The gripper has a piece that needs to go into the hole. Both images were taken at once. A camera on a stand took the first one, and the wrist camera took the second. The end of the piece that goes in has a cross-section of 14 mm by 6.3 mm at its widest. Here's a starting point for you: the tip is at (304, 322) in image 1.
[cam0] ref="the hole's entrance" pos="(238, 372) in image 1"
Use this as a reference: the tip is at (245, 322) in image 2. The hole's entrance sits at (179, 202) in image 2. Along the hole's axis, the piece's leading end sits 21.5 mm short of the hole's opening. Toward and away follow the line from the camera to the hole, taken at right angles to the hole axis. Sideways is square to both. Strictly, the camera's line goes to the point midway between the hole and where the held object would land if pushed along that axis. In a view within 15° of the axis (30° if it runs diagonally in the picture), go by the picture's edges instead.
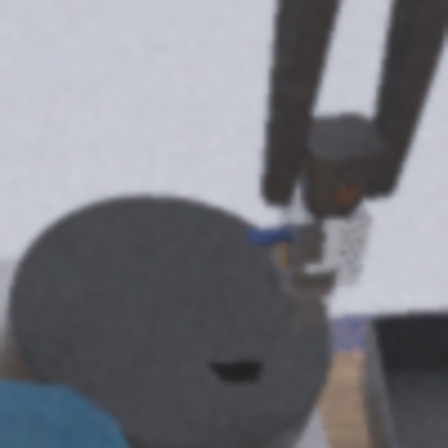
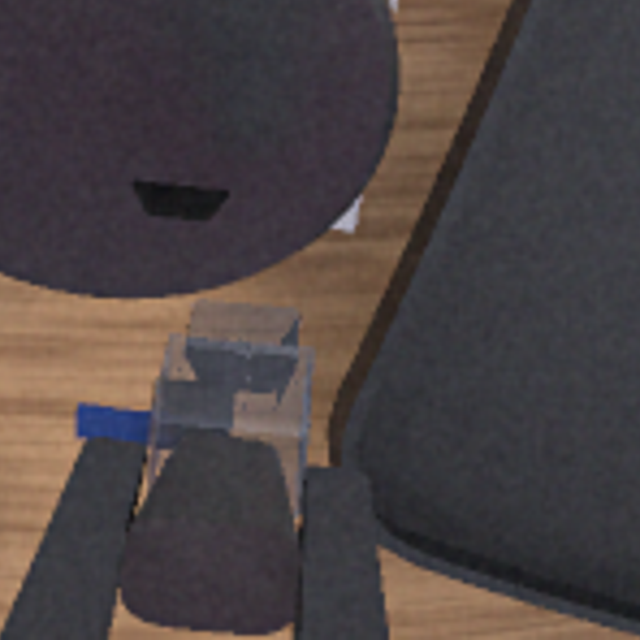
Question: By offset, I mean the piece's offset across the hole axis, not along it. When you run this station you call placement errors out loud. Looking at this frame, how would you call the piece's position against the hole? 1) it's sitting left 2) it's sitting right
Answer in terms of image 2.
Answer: 2
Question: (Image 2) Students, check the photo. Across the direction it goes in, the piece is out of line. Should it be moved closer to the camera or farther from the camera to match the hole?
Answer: Closer
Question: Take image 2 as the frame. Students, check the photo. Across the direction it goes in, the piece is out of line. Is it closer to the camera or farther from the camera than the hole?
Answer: Farther
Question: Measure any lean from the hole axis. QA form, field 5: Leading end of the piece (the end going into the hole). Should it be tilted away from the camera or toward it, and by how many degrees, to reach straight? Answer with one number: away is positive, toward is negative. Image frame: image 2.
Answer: -12°
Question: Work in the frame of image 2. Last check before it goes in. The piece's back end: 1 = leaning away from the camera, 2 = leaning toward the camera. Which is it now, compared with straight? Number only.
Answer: 2
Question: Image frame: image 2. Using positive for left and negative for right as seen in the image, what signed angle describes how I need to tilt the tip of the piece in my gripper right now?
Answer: 3°
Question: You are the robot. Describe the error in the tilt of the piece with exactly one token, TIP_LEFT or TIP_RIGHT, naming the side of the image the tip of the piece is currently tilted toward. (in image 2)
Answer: TIP_RIGHT
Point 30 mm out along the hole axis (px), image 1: (269, 292)
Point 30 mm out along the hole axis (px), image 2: (163, 345)
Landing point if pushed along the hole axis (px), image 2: (249, 222)
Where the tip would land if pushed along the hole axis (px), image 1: (280, 378)
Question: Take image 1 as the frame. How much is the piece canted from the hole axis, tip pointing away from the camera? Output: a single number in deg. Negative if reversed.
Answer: -8
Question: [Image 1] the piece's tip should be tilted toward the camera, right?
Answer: no
